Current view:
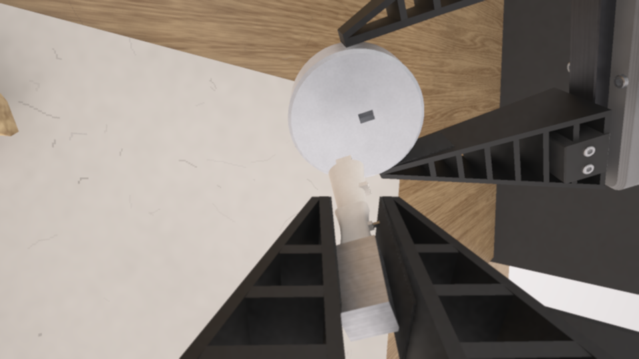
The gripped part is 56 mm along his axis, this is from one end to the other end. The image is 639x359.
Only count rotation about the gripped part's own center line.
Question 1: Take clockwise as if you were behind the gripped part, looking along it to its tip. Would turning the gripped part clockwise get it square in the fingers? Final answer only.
yes
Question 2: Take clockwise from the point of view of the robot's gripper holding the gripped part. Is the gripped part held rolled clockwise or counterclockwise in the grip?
counterclockwise
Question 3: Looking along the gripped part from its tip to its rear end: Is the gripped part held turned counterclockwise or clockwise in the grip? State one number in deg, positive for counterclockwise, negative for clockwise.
-20
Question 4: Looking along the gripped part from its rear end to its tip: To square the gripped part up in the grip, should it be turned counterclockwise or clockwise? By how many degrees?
clockwise, 20 deg
